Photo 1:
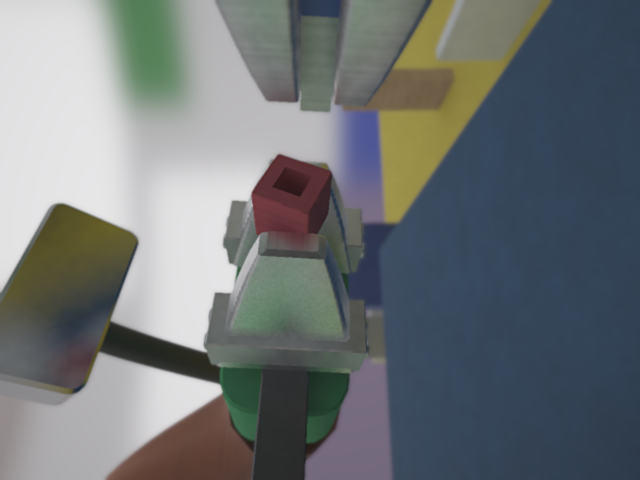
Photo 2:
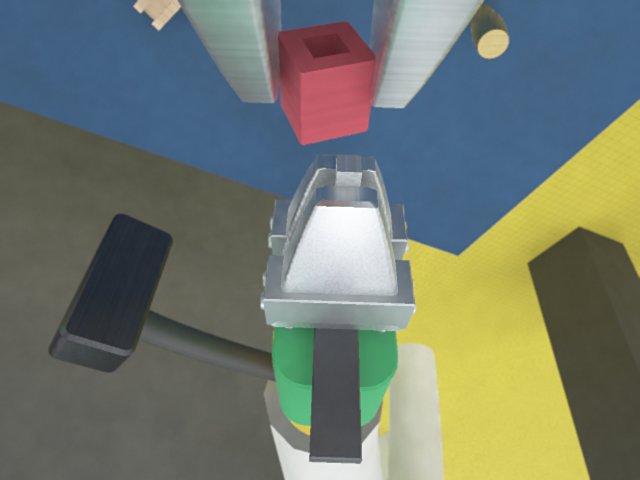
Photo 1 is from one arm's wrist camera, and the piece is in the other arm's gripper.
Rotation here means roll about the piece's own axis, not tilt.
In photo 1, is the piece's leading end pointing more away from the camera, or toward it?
toward
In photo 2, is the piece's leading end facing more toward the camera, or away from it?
away
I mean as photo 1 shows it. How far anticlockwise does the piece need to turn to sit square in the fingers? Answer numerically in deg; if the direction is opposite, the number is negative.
21.6
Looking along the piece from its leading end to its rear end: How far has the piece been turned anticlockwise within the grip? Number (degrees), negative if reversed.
-21.6
